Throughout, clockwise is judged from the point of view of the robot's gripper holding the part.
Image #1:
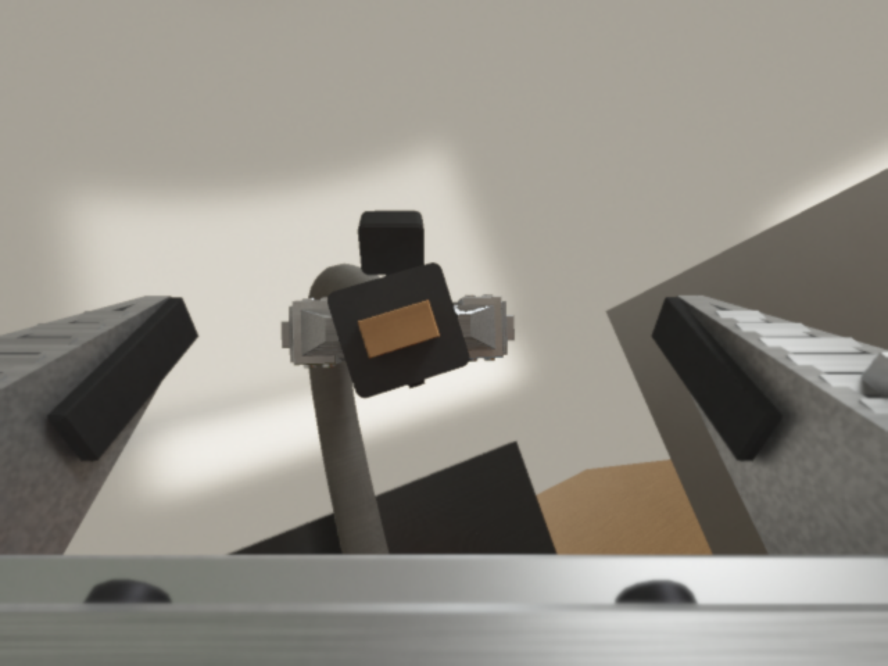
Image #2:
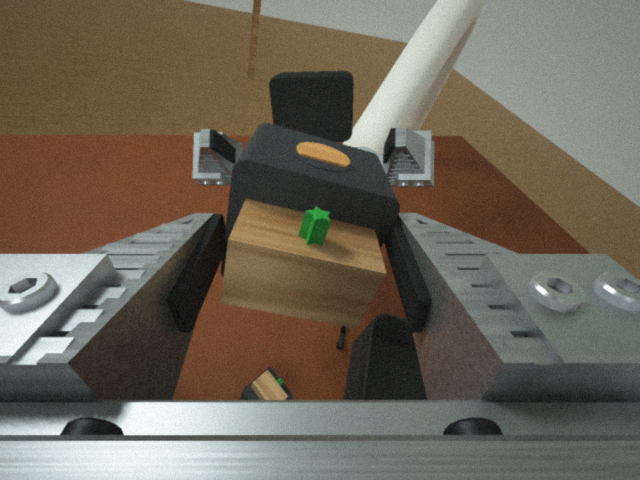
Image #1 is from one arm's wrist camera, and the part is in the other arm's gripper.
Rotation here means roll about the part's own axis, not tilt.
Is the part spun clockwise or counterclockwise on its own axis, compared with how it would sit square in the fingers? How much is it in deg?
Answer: clockwise, 15.7°
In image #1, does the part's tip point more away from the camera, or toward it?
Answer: toward
